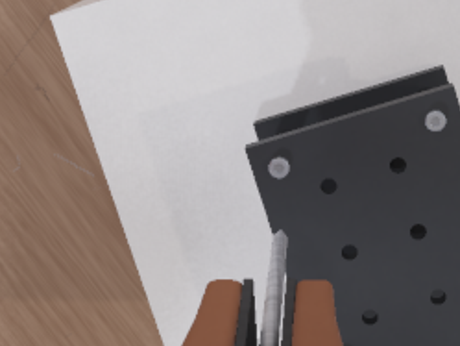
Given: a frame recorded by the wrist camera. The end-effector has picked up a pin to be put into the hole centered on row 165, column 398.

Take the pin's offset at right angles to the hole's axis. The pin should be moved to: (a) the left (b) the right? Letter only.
b
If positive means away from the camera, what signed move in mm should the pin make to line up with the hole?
-6.3 mm
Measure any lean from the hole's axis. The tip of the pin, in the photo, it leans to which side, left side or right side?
left
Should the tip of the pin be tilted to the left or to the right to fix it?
The tip should be tilted to the right.
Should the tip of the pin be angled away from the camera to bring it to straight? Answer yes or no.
no
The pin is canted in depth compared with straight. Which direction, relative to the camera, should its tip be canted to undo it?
Toward the camera
